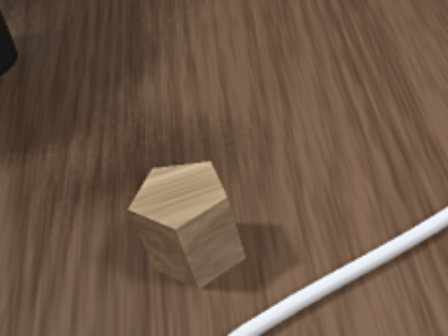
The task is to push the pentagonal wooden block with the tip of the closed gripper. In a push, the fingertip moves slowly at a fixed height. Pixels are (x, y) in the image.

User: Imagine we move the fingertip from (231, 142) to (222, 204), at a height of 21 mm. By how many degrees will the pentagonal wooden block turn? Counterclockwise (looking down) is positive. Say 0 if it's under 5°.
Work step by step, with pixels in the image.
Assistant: In the image, it goes mostly down.
The center of mass is at (190, 224). Projected to the push's height, it's at (188, 217).
The push's line passes right of the center of mass.
Pushing down, right of the center of mass, turns it clockwise.
Answer: -22
